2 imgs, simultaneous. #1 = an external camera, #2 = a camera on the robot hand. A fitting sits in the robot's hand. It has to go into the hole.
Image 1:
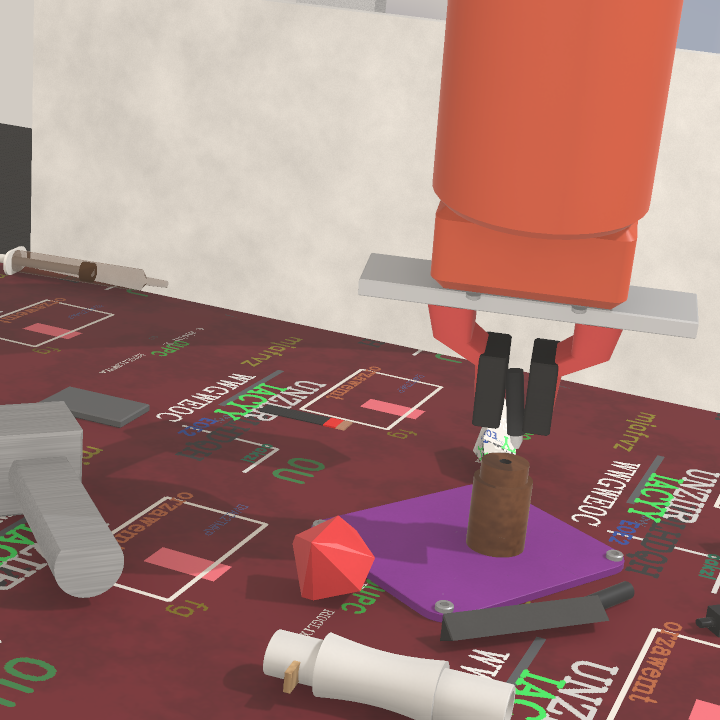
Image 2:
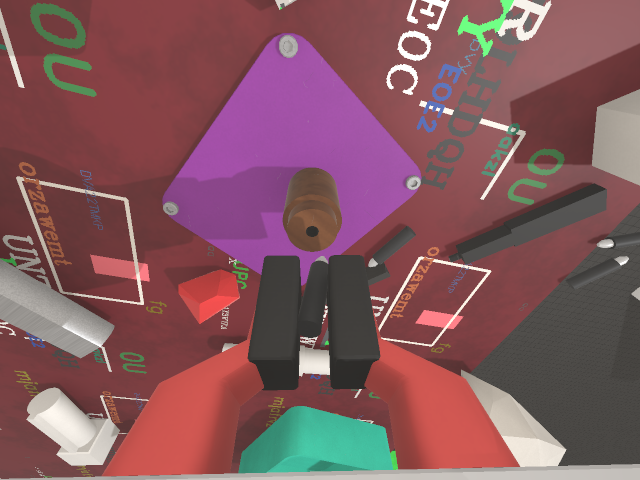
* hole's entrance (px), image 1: (505, 461)
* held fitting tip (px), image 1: (516, 448)
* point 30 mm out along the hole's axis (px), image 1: (515, 380)
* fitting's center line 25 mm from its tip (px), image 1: (514, 378)
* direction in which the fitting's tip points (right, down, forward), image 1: [0.06, 0.96, 0.28]
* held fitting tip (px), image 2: (322, 258)
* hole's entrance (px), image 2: (312, 231)
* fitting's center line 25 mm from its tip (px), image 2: (310, 319)
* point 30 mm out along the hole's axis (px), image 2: (311, 298)
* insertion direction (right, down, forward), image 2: [-0.02, -0.57, 0.82]
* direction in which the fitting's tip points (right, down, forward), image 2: [0.12, -0.55, 0.82]
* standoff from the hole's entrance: 7.6 mm
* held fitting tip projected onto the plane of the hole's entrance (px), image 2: (321, 244)
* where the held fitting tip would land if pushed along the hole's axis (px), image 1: (513, 468)
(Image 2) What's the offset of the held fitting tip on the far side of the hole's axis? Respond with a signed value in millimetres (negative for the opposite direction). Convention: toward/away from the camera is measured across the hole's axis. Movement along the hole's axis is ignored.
5.3
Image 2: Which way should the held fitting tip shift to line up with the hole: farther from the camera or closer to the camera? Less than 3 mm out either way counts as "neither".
closer
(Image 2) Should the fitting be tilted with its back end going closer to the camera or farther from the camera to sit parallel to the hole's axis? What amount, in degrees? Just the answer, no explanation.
farther, 1°
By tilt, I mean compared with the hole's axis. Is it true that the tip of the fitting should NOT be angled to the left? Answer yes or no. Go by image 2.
no
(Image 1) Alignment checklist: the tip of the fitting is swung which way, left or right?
right
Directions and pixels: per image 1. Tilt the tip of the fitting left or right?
Left
